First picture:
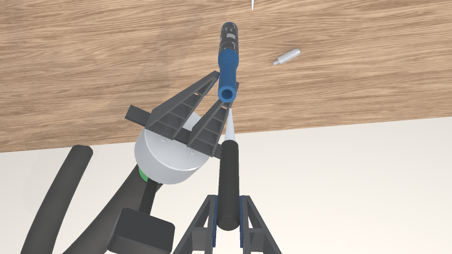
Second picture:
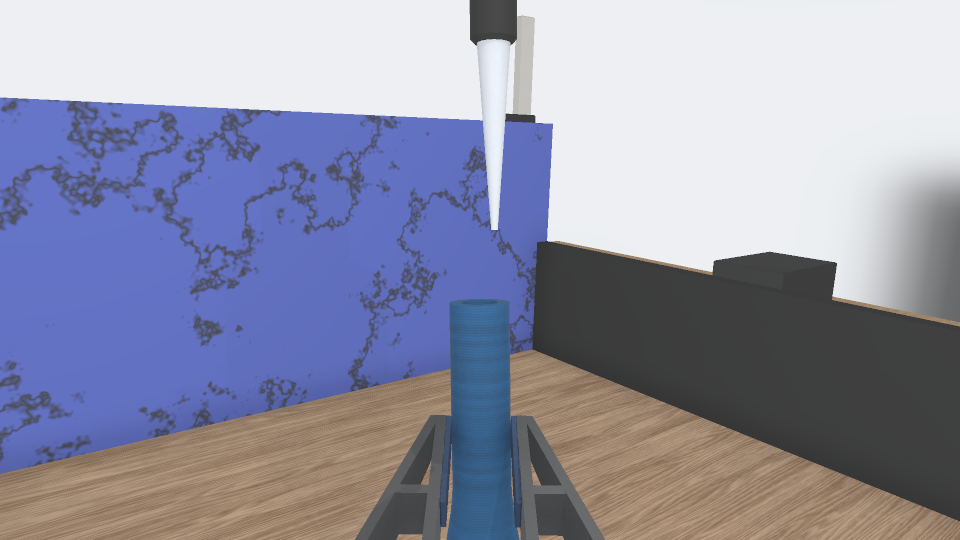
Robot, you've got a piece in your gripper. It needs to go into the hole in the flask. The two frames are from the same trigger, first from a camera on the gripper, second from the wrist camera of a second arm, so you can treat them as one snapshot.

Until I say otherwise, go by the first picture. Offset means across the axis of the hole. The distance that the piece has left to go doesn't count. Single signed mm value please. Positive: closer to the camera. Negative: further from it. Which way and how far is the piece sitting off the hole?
-3

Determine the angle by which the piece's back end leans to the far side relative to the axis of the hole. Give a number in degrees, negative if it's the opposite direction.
1

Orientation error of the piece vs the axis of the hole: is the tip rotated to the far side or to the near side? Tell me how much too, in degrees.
near side, 1 degree

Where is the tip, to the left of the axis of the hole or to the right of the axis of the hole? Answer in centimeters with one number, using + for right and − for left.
0.3

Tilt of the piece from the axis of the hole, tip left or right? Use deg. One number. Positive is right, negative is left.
0
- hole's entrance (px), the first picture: [227, 94]
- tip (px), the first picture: [230, 109]
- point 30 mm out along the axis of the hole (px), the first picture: [226, 116]
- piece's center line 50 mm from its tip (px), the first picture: [229, 156]
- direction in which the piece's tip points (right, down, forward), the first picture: [0.02, -0.58, 0.82]
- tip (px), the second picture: [494, 229]
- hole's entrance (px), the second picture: [479, 302]
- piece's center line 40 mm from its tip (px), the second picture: [493, 46]
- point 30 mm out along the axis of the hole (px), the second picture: [477, 169]
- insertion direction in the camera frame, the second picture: [0.01, 1.00, 0.08]
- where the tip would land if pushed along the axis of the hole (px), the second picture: [495, 302]
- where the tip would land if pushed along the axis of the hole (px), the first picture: [230, 97]
